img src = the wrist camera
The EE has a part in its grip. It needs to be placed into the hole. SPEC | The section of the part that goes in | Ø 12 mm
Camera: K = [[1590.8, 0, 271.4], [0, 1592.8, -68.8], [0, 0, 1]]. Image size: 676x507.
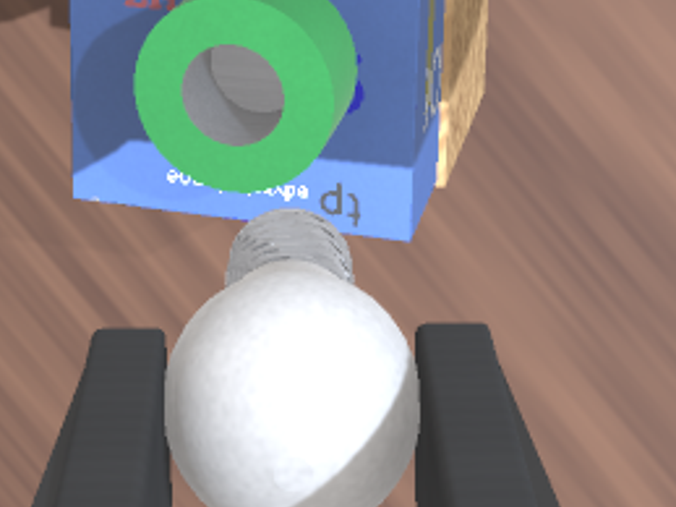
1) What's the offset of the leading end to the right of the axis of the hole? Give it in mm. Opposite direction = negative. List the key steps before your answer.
Leading end at [289, 262], hole at [232, 95]
Gap along the axis ≈ 39.1 mm
Pushed straight in, it lands at [372, 120]
Its miss has a component of 140.6 px to the right
Scale that way ≈ 8.15 px/mm
Offset = 140.6 / 8.15 = 17.3 mm
Answer: +17.3
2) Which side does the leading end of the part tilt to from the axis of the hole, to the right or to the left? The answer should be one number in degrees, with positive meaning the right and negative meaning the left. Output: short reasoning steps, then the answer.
Leading end at [289, 262]
30 mm back along its center line: [292, 434]
If it were straight, that would be at [192, 428]
The difference has a component of 97.8 px to the right
At about 12.57 px/mm, that's 97.8 / 12.57 = 7.8 mm
Its tail end leans asin(7.8 / 30) = 15° that way, so its leading end points to the left
Answer: -15
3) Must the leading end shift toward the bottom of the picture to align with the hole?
no
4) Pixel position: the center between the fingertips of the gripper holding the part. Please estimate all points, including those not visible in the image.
[292, 415]
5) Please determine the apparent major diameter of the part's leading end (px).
121 px
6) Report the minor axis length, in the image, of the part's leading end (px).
110 px
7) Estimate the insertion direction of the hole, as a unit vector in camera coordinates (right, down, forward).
[0.26, -0.24, 0.94]
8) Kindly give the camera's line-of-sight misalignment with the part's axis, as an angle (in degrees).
26°
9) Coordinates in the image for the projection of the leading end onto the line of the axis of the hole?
[118, 228]
